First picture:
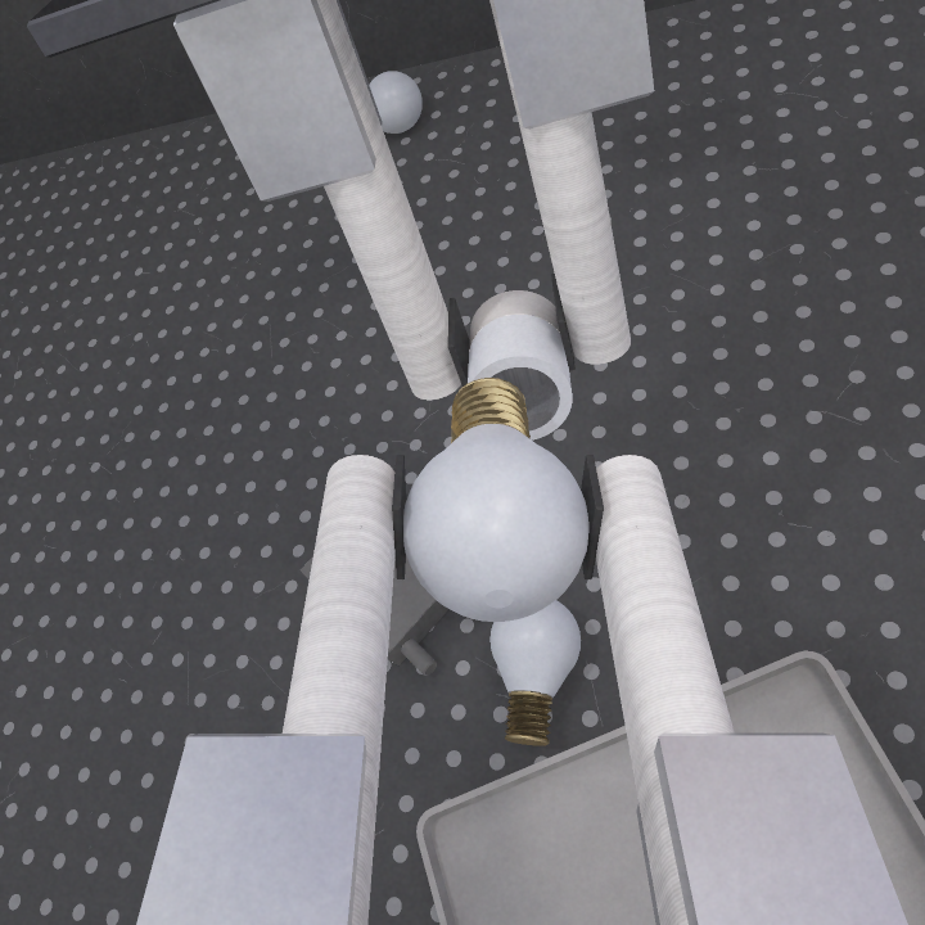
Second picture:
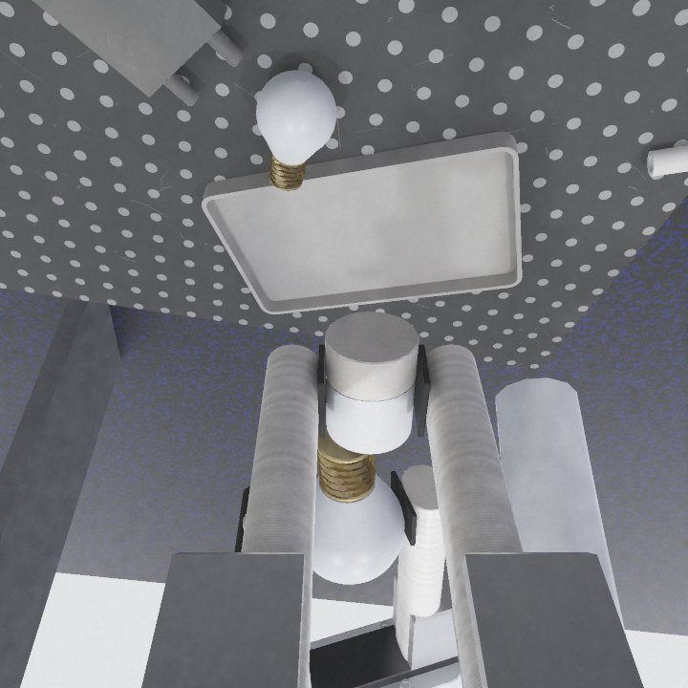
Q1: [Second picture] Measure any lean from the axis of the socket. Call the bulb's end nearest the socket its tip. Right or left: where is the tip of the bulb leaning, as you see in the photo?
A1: left
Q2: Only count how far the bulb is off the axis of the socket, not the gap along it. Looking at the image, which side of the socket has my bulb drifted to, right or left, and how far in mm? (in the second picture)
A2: Left, 6.4 mm
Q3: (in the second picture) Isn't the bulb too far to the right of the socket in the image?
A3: No
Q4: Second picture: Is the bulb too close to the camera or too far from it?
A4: Too close
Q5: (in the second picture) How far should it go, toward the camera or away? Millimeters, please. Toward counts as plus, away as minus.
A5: -2.9 mm
